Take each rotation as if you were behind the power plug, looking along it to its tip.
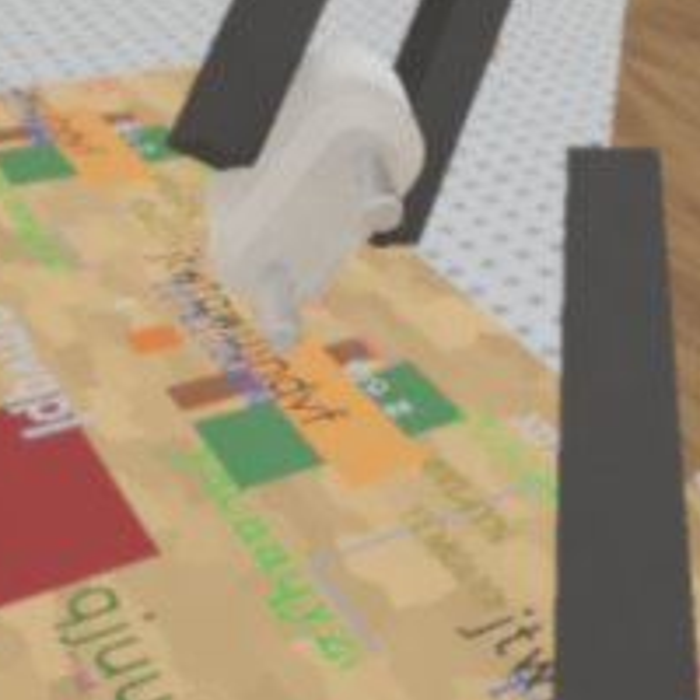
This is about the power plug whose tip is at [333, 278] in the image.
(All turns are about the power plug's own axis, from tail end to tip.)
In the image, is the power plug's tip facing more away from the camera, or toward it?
Toward
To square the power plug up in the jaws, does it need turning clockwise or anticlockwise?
Clockwise
